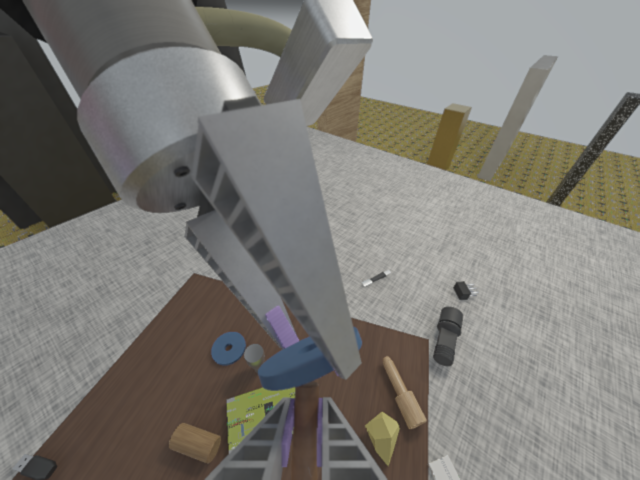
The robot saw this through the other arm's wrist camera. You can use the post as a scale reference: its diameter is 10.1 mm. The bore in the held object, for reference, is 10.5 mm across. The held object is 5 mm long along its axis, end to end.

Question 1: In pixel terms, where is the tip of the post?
(307, 383)
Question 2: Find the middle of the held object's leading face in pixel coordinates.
(313, 360)
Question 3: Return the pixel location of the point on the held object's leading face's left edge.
(263, 381)
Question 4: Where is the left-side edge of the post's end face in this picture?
(297, 383)
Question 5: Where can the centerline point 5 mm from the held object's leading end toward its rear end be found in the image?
(309, 348)
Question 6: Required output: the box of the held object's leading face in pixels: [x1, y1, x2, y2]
[262, 337, 362, 391]
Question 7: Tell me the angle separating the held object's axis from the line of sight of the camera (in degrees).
75°
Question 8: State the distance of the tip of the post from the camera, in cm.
12.5 cm
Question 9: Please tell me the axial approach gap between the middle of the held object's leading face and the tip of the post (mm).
9.0 mm
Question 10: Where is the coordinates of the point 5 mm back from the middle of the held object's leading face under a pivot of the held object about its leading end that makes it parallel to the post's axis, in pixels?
(313, 347)
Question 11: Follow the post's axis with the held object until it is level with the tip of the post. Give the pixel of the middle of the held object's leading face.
(312, 384)
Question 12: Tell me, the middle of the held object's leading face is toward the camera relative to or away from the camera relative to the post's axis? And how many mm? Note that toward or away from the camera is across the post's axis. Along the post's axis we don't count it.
Toward, 2.9 mm
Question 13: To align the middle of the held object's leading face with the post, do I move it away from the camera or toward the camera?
Away
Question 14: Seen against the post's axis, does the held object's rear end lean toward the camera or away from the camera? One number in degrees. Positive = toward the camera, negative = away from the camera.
9
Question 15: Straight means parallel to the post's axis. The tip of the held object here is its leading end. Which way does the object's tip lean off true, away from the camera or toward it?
Away
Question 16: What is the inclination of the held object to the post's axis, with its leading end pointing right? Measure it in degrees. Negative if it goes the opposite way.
22
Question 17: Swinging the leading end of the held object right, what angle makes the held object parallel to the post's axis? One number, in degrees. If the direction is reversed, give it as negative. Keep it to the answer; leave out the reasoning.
-22
